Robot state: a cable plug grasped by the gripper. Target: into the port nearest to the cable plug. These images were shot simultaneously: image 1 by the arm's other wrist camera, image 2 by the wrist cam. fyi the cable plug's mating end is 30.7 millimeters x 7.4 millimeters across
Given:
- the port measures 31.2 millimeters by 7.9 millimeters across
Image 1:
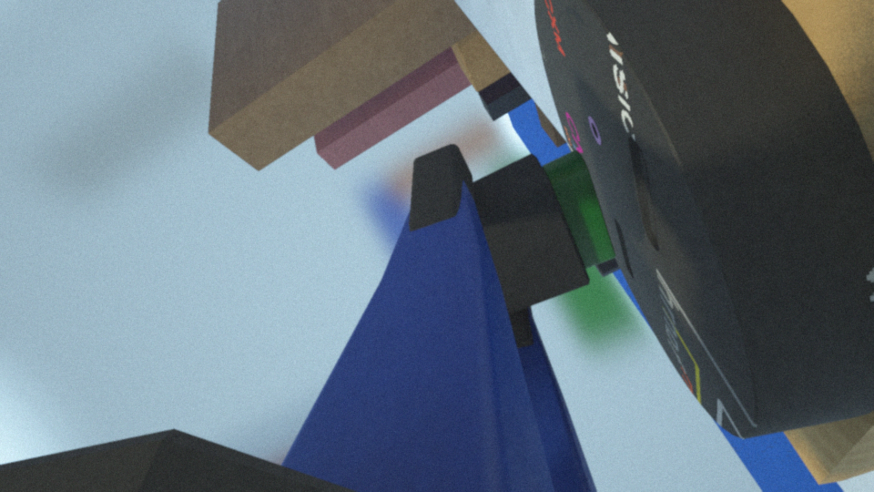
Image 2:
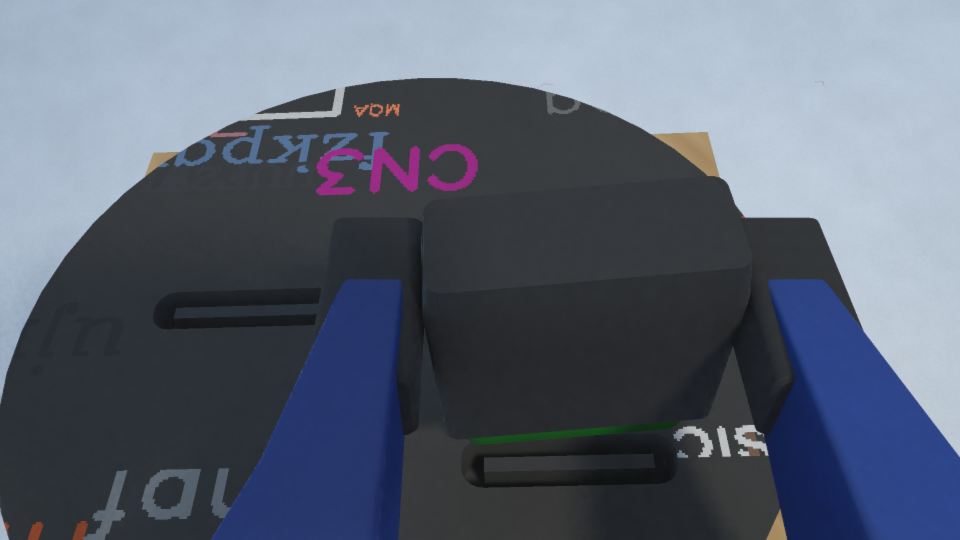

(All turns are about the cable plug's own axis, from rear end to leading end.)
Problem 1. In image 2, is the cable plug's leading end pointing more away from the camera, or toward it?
Away
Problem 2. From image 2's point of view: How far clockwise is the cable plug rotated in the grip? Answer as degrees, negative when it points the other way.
-4
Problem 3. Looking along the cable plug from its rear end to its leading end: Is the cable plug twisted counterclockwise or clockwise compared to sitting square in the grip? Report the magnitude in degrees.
Counterclockwise, 4°
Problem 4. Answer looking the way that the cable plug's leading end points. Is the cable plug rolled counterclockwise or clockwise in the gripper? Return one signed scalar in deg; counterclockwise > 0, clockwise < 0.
4
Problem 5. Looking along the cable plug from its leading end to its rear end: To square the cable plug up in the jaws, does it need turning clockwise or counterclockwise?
Counterclockwise
